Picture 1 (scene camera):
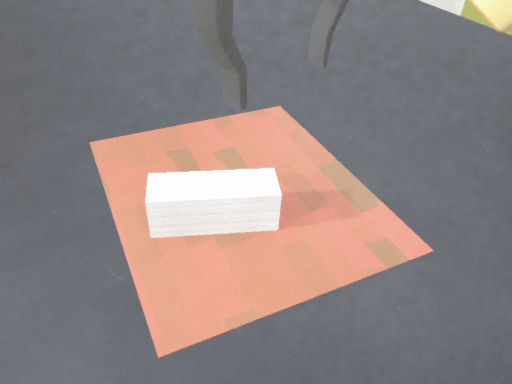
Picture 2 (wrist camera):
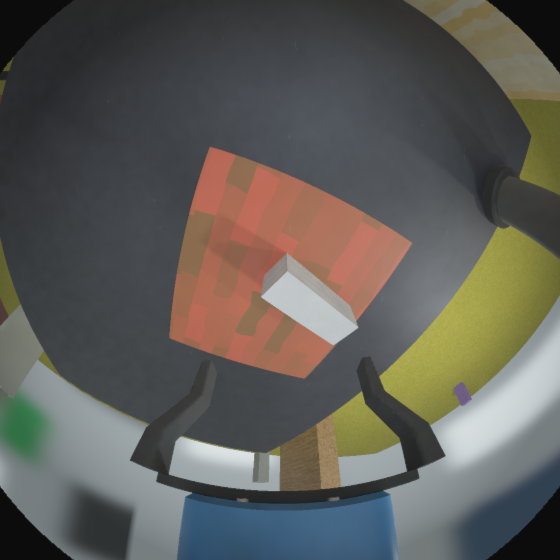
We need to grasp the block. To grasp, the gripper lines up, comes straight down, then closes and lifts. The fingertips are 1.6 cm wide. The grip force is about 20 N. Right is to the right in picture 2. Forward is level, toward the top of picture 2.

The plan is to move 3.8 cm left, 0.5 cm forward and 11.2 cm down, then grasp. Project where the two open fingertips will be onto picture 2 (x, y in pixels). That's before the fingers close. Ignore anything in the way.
(205, 272) and (293, 269)

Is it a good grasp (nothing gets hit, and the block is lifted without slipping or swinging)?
No.

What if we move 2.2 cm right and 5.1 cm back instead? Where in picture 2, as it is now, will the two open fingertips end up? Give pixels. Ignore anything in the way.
(256, 404) and (367, 398)

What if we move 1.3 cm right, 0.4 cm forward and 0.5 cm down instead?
(235, 359) and (377, 354)

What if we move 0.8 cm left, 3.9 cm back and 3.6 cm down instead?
(223, 359) and (328, 358)

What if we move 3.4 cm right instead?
(267, 370) and (403, 359)
